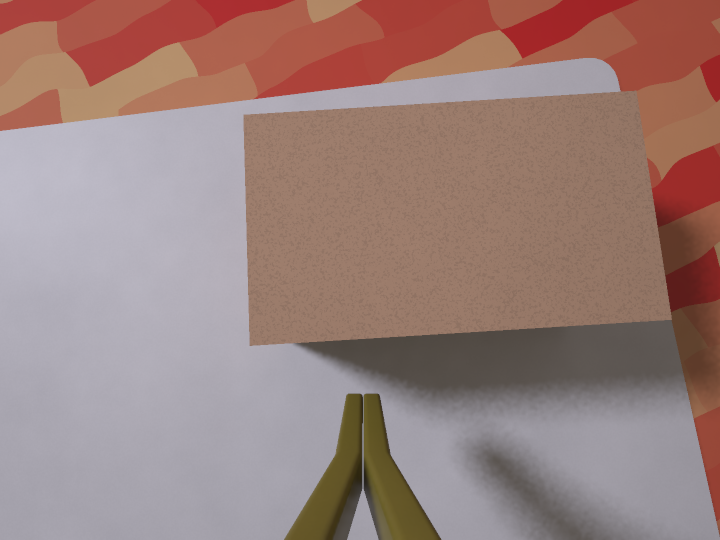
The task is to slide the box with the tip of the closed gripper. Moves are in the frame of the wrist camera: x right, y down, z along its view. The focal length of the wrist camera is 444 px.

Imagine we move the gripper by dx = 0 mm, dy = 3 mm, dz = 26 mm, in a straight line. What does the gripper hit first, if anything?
Nothing
